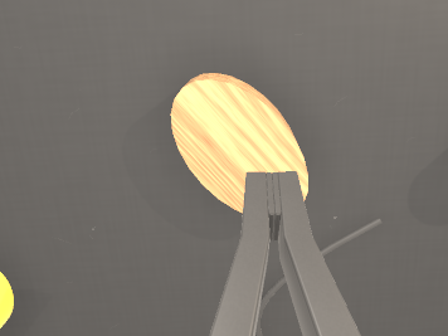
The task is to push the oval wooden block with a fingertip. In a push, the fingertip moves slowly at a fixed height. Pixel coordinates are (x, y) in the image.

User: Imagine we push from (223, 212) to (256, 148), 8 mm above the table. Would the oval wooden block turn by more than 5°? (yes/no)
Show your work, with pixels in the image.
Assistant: In the image, it goes mostly up.
The center of mass is at (241, 145).
The push's line passes right of the center of mass.
Pushing up, right of the center of mass, turns it counterclockwise.
Answer: yes
